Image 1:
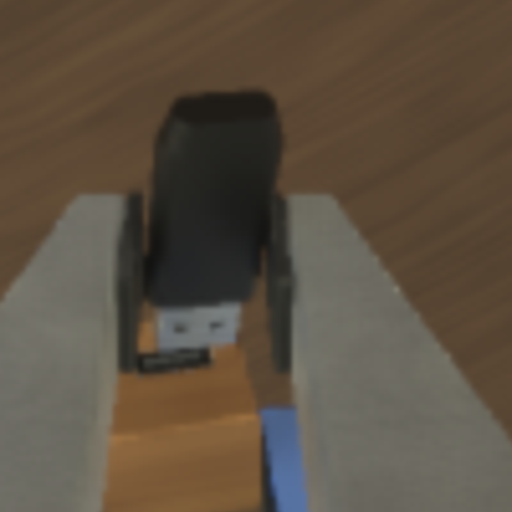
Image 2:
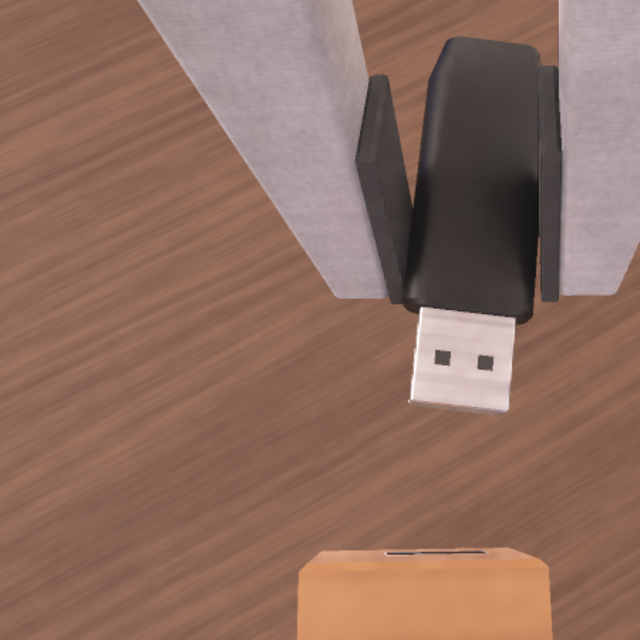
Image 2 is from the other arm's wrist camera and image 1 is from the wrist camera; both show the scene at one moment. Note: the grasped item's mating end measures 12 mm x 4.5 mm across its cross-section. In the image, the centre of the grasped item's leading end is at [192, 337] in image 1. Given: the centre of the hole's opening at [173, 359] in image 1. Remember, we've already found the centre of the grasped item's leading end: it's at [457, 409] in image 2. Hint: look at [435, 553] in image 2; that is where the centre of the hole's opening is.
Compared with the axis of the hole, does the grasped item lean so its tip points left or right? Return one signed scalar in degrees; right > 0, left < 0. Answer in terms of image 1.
-7
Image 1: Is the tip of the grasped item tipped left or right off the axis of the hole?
Left
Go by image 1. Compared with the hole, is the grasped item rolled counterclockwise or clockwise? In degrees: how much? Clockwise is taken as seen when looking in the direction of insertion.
1° counterclockwise
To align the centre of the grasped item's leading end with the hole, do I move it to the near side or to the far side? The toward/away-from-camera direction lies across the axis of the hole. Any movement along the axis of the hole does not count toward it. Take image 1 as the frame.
Far side
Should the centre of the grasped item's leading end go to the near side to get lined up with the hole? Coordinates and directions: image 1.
No
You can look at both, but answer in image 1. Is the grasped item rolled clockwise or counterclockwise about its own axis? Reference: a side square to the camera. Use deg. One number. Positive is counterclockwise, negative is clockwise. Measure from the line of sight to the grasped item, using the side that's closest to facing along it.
17
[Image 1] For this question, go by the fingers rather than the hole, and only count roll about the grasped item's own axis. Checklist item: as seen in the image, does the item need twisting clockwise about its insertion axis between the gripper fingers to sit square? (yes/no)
Yes
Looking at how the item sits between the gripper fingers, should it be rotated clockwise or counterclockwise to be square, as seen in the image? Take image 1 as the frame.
Clockwise
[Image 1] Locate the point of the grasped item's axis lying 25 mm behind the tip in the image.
[207, 234]
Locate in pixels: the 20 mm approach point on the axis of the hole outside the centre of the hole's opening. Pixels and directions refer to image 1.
[166, 290]
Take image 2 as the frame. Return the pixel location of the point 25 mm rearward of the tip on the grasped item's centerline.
[475, 218]
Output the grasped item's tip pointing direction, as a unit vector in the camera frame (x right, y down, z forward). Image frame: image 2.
[-0.11, 0.96, -0.27]
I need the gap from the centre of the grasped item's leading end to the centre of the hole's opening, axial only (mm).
17
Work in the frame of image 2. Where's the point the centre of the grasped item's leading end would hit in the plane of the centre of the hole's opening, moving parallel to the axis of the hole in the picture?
[461, 556]
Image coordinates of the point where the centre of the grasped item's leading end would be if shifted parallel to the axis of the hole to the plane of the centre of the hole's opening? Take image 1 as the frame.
[197, 394]
